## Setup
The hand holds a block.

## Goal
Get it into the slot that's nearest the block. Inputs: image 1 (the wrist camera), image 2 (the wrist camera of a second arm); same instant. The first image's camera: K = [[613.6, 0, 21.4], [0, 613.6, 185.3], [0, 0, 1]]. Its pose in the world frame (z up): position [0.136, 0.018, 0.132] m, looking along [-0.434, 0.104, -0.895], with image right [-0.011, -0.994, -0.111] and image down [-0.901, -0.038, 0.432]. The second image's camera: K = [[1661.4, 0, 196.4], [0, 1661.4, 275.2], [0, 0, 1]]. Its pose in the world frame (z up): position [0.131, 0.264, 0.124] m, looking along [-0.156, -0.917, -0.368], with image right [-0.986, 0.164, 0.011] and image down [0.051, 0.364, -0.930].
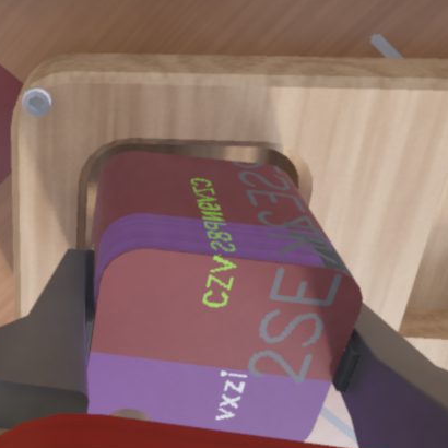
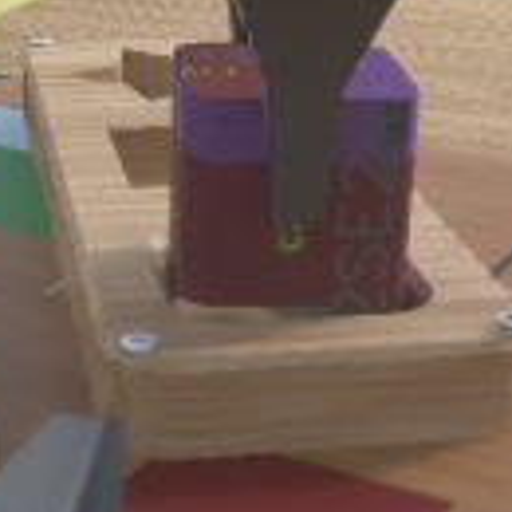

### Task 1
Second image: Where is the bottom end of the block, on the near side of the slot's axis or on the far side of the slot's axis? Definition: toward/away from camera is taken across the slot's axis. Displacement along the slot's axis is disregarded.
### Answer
Near side
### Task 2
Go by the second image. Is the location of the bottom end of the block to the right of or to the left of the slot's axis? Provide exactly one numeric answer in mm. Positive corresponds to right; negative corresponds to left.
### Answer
-0.5
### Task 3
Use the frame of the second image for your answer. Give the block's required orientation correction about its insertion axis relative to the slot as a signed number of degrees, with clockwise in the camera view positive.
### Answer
-4°
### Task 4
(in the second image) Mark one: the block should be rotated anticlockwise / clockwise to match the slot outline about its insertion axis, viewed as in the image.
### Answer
anticlockwise
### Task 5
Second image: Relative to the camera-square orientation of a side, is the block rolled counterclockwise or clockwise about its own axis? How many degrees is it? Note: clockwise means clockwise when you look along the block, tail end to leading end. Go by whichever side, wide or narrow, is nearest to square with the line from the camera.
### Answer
Counterclockwise, 9°
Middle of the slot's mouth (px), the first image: x=186, y=241
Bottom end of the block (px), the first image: x=183, y=240
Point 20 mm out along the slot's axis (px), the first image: x=200, y=298
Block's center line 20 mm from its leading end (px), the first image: x=197, y=298
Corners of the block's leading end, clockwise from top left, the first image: x=102, y=147, x=301, y=167, x=254, y=322, x=81, y=302
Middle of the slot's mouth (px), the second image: x=284, y=267
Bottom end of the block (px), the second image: x=282, y=266
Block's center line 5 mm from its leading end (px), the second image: x=283, y=239
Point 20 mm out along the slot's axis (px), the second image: x=288, y=159
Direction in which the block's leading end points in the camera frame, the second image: [-0.03, 0.93, 0.36]
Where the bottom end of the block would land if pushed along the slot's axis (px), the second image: x=281, y=269
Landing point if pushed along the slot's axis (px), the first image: x=182, y=238
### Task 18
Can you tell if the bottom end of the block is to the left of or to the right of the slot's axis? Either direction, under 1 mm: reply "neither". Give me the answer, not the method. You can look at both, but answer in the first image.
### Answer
neither
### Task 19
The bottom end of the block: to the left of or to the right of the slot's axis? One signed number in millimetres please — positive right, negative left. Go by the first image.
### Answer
-0.6
